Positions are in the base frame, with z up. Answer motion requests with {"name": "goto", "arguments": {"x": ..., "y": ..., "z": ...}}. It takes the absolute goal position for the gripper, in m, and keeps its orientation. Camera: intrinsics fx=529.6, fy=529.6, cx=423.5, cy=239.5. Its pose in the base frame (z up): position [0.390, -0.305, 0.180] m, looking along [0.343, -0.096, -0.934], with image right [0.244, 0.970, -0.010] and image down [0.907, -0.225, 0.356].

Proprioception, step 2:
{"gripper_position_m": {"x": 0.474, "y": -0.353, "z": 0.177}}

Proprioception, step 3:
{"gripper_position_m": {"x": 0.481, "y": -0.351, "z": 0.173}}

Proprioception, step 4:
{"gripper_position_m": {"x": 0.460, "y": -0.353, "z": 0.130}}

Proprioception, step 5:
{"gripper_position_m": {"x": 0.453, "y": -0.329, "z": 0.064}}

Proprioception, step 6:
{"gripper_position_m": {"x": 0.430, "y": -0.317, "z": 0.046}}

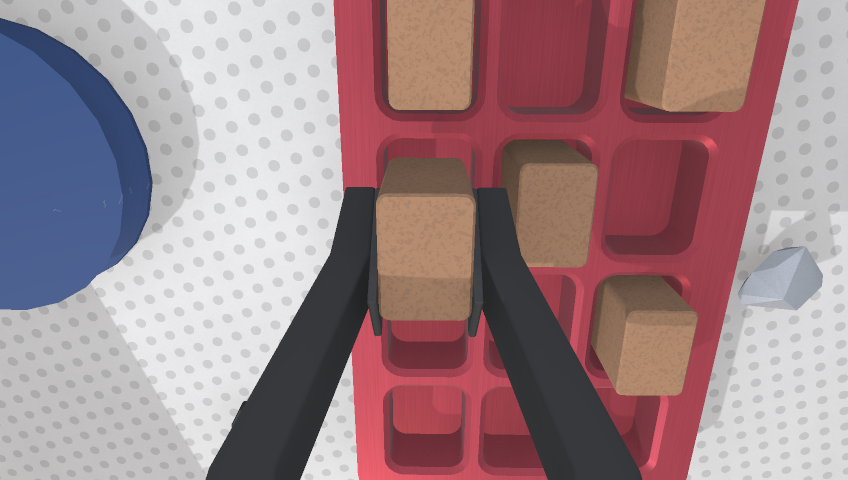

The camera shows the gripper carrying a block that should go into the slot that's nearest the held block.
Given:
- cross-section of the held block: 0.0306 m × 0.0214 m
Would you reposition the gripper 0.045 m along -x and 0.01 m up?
{"name": "goto", "arguments": {"x": 0.385, "y": -0.317, "z": 0.056}}
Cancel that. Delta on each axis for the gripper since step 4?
{"x": -0.030, "y": 0.036, "z": -0.084}
